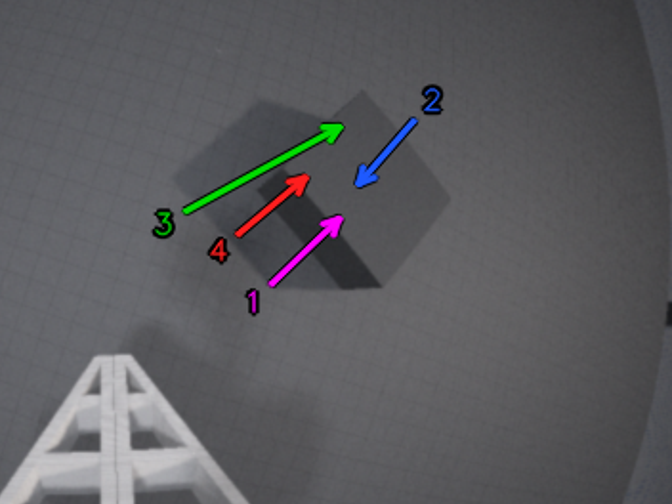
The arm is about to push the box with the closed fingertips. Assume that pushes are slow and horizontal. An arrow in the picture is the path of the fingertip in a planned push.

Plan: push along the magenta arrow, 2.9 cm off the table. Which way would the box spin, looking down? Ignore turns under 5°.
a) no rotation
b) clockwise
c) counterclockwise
a
